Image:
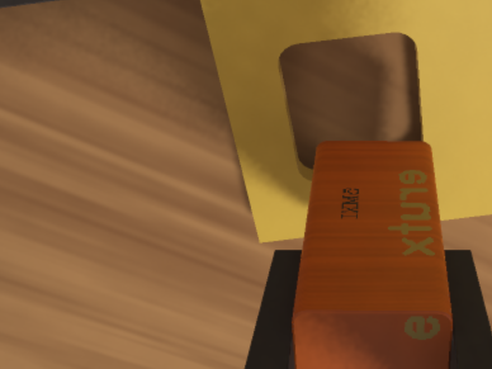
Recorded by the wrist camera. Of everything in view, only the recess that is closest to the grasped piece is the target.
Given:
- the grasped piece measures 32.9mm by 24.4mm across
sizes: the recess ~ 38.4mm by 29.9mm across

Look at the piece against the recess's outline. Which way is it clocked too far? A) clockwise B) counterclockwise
A
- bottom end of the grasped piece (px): (374, 204)
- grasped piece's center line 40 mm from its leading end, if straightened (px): (392, 364)
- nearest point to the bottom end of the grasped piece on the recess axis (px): (358, 149)
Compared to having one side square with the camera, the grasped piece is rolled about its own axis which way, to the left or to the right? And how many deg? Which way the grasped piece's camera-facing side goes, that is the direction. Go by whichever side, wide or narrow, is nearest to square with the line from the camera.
0°
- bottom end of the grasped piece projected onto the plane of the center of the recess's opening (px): (369, 164)
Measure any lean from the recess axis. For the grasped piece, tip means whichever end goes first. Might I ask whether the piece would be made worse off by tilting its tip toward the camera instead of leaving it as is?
No
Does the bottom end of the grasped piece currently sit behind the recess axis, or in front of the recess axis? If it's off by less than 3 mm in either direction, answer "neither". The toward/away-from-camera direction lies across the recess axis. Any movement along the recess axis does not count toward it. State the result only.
behind
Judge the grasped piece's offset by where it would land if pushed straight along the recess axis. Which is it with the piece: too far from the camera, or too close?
Too far from the camera, 16 mm.
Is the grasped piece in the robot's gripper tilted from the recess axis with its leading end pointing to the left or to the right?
right
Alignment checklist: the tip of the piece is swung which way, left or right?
right
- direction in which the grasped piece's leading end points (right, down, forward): [0.01, -0.44, 0.90]
